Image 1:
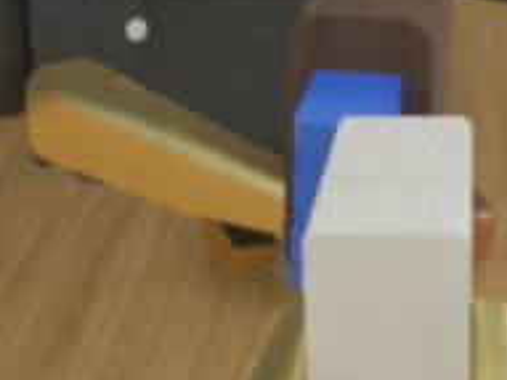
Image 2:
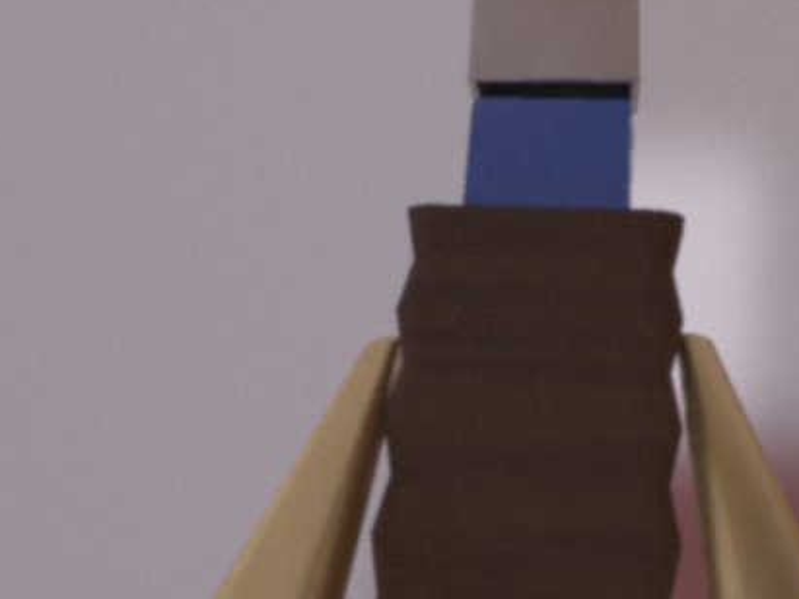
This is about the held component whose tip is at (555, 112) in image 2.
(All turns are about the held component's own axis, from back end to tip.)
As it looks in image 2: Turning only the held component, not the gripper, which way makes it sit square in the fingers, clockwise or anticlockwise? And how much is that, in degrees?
Clockwise, 4 degrees
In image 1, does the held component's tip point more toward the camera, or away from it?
Toward
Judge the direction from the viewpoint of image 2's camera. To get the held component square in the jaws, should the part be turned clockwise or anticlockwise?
Clockwise
